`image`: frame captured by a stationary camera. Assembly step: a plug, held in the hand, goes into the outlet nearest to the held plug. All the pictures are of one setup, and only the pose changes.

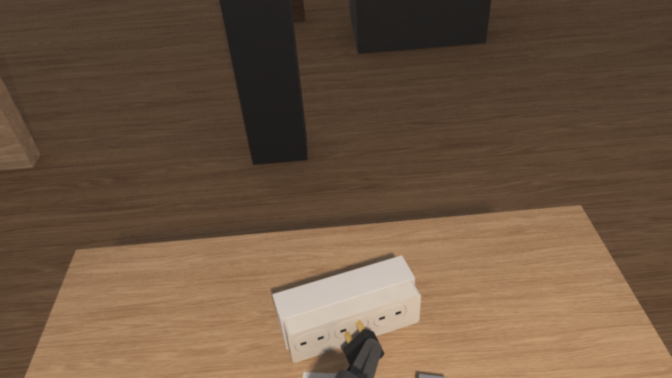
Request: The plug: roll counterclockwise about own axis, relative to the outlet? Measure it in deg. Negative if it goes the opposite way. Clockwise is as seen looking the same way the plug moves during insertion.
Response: 43
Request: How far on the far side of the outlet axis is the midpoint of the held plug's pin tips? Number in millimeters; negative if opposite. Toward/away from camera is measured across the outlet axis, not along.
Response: -1.7
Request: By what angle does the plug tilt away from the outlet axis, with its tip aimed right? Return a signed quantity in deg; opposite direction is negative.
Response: -1
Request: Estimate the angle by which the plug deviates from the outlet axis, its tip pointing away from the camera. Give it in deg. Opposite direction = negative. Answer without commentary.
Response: -1

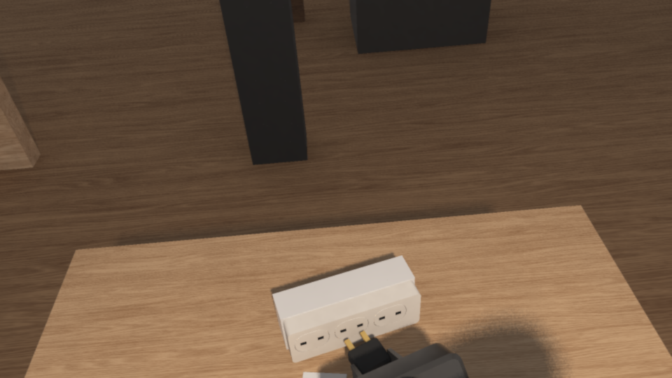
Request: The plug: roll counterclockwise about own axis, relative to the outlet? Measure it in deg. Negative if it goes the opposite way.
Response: 1
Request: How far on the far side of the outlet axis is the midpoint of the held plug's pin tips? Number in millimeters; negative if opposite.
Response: 7.5
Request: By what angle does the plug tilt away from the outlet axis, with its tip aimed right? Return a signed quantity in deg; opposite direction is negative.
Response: -10

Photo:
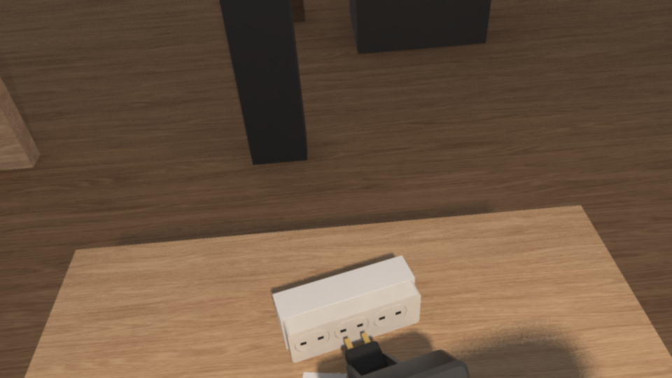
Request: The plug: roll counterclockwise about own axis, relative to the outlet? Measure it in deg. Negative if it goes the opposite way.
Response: 0
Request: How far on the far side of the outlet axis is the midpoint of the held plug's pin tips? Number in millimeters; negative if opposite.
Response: 0.0
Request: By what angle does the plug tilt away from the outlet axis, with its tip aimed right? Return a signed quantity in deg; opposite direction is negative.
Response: 0
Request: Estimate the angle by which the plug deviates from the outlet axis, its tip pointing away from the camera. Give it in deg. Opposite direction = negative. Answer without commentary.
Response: 0

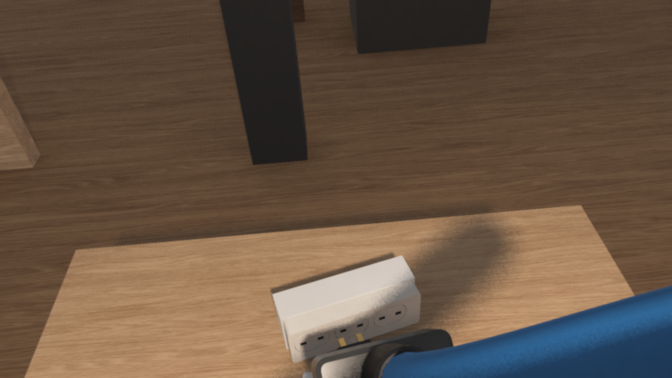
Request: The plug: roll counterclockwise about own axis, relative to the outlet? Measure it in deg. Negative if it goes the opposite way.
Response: -1
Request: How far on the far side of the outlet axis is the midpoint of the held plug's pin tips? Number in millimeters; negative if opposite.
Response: -4.5
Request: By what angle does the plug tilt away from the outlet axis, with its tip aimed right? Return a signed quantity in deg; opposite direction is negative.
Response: 1
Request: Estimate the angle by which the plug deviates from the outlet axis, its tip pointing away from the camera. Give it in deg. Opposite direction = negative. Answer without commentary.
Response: 11

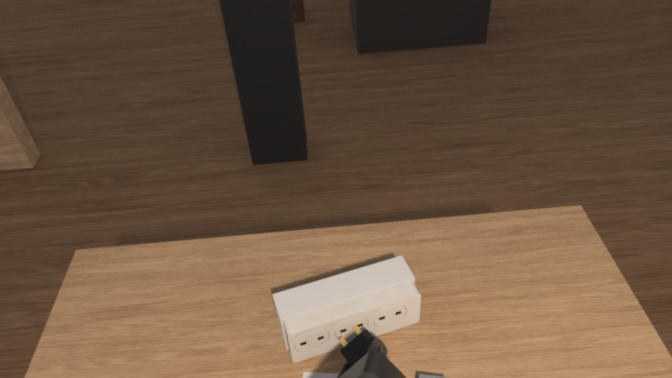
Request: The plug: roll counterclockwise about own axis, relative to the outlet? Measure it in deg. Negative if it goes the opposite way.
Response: 21
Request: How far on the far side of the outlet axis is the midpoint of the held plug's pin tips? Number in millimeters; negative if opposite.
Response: 0.3
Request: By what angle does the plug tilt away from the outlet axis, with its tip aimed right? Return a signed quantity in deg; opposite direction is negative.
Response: -12
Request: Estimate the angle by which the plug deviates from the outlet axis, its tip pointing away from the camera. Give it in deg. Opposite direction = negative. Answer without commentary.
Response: 7

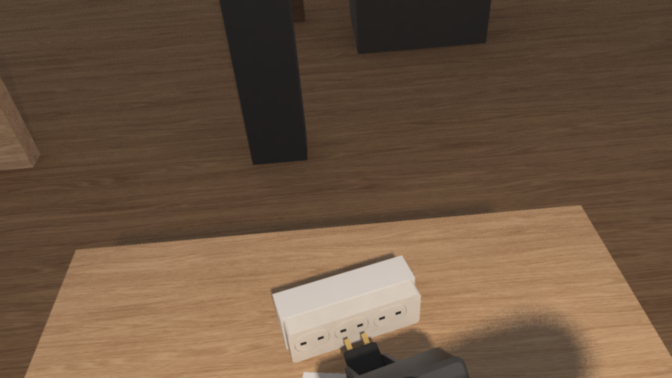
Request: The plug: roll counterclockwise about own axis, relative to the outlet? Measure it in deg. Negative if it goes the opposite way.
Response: 4
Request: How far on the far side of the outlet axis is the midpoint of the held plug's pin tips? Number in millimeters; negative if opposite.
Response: 2.8
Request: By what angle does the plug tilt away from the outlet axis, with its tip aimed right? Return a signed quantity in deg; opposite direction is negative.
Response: 2
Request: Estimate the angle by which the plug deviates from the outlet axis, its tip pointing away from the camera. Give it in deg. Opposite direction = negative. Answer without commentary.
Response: -1

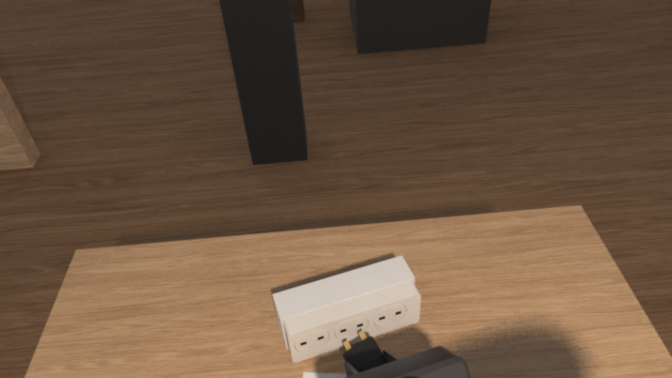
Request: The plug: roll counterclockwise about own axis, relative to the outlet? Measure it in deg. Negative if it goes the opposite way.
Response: 19
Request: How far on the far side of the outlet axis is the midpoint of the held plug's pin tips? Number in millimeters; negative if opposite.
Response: -0.9
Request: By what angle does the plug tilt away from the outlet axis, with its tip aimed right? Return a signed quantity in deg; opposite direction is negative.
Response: -4
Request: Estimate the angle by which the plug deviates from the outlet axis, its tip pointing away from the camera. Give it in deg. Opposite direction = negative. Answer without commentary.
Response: 8

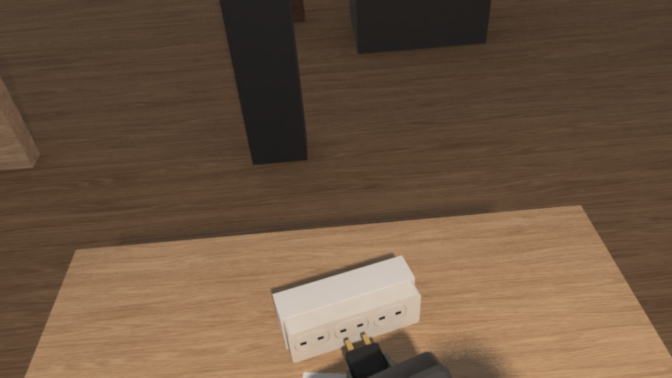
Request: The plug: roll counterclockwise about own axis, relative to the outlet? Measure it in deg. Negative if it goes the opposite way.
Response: 0
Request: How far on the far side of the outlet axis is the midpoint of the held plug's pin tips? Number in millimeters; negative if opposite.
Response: 0.2
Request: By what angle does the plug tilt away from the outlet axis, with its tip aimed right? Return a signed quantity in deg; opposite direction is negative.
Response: 0
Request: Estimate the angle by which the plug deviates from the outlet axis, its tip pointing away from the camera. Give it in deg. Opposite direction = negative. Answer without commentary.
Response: 0
